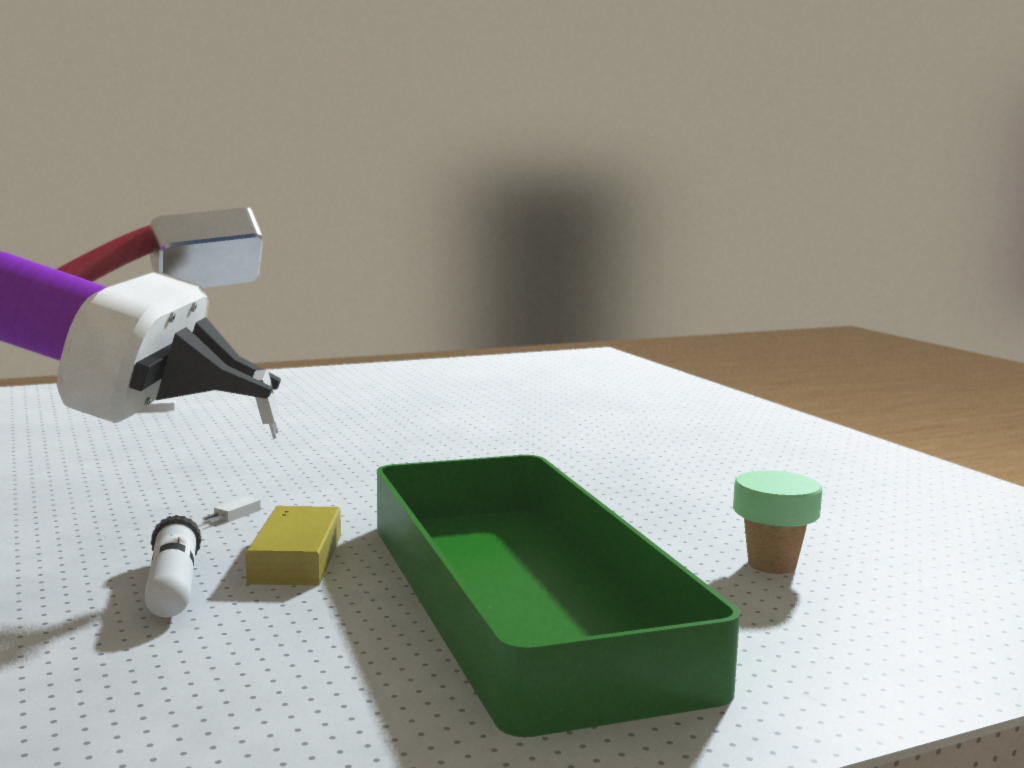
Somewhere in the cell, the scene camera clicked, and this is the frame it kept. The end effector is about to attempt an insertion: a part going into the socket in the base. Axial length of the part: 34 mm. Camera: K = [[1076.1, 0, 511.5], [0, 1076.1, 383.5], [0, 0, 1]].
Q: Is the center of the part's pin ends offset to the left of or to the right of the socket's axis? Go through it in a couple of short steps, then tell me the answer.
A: Lower end at [275, 435], socket at [284, 513]
Gap along the axis ≈ 40.8 mm
Pushed straight in, it lands at [277, 513]
Its miss has a component of 7.0 px to the left
Scale that way ≈ 2.03 px/mm
Offset = 7.0 / 2.03 = 3.4 mm
So: Left
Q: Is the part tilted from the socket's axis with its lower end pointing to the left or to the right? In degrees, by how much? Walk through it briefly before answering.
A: Lower end at [275, 435]
30 mm back along its center line: [261, 382]
If it were straight, that would be at [274, 376]
The difference has a component of 12.9 px to the left
At about 2.11 px/mm, that's 12.9 / 2.11 = 6.1 mm
Its top leans asin(6.1 / 30) = 12° that way, so its lower end points to the right
So: 12 degrees right
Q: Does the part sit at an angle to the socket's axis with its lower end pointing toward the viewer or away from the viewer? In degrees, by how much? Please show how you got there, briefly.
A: If it were straight, the part would be seen about 75° from end-on
It's seen about 61° from end-on
Its top leans 75 - 61 = 14° toward the viewer, so its lower end points away from the viewer
So: 14 degrees away
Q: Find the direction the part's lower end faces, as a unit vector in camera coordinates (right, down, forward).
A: [0.13, 0.87, 0.48]
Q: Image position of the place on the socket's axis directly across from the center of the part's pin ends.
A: [282, 435]
